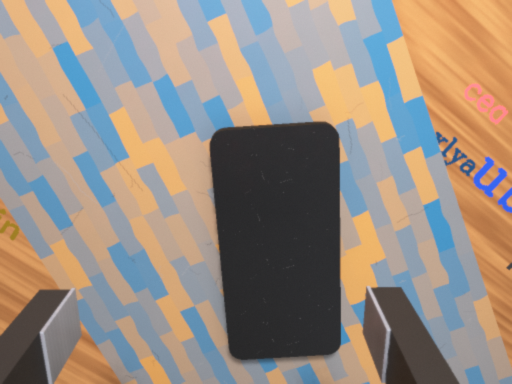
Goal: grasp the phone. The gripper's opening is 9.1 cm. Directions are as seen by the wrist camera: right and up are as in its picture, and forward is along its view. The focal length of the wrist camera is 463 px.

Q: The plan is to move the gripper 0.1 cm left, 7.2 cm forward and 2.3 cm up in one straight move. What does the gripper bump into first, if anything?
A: Nothing
